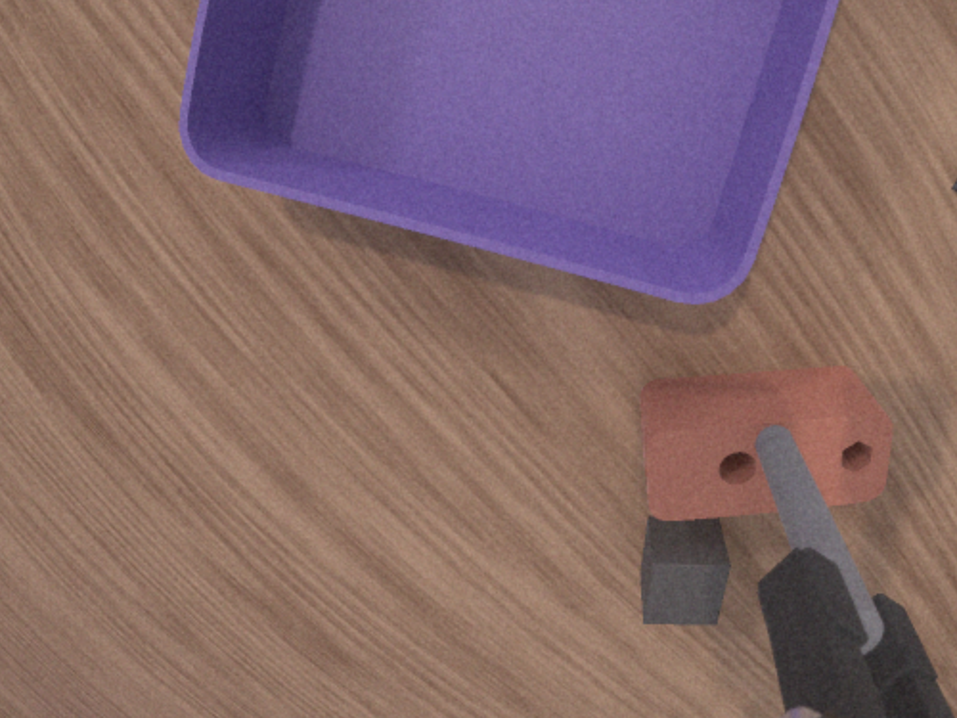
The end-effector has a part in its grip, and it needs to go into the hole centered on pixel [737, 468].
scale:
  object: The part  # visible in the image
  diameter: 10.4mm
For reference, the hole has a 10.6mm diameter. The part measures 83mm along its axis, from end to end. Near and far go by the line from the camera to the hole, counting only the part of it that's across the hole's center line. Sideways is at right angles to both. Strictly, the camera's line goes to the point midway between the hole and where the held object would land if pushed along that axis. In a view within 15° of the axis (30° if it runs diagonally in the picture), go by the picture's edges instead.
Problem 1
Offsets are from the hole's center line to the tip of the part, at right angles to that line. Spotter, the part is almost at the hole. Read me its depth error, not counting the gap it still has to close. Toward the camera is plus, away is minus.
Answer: +5 mm

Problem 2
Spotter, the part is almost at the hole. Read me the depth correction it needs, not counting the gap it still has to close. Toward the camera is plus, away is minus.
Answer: -5 mm

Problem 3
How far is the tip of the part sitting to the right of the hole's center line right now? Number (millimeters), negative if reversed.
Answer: 12

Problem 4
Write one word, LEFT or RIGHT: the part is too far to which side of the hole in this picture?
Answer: RIGHT

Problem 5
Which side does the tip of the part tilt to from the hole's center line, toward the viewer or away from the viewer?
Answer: Away

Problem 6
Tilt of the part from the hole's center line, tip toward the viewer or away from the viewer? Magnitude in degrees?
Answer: Away, 7°
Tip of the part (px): (774,443)
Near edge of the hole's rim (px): (731,453)
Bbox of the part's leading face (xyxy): [755, 425, 792, 460]
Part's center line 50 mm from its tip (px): (814,538)
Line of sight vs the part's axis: 25°
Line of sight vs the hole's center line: 34°
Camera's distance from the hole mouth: 19.8 cm
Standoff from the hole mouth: 3 mm
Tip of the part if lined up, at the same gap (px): (739,474)
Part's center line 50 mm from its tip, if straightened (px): (823,559)
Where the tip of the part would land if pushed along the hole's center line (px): (771,437)
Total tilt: 7°
